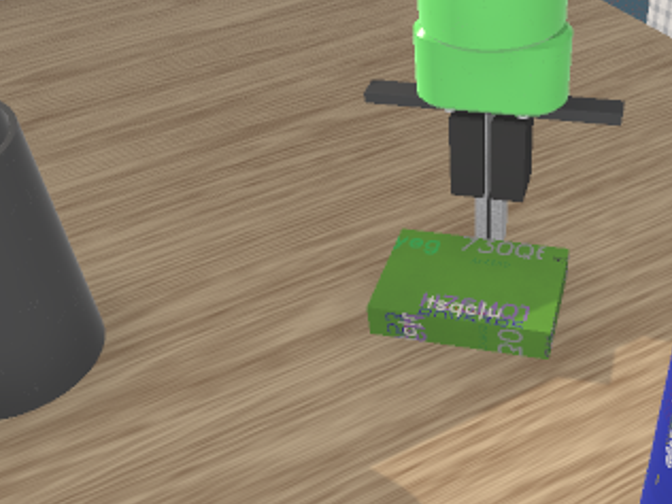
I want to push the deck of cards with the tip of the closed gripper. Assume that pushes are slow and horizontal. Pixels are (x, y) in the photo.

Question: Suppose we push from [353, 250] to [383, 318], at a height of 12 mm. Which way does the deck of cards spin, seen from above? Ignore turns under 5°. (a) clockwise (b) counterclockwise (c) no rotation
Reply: b
